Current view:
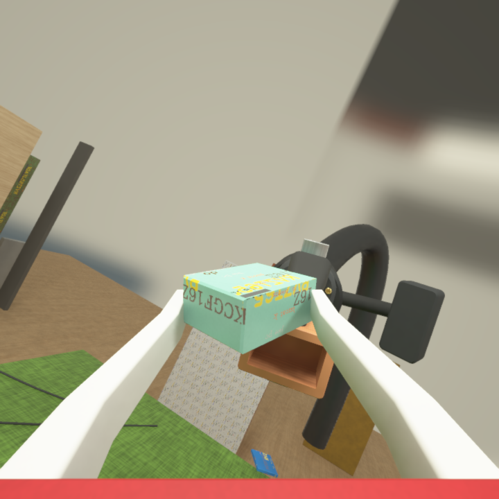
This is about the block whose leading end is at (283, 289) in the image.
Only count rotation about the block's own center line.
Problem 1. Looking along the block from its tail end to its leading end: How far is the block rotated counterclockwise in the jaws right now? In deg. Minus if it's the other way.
-5.6

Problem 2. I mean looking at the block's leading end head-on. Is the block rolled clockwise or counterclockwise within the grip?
counterclockwise

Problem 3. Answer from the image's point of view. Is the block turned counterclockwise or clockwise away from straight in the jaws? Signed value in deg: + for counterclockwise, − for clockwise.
-5.6
